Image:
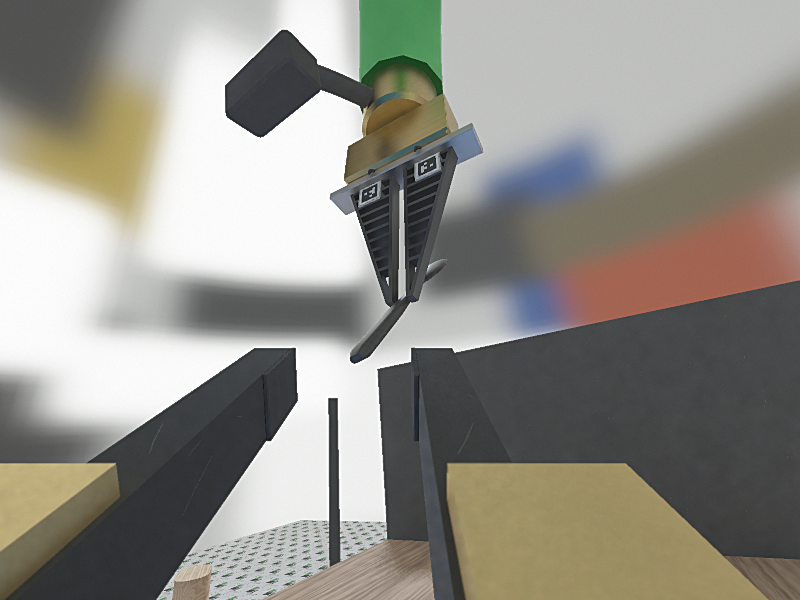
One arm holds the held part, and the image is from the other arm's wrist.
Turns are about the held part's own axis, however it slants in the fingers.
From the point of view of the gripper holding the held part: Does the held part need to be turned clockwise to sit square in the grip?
no
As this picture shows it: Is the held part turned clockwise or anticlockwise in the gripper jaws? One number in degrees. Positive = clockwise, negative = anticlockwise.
-10
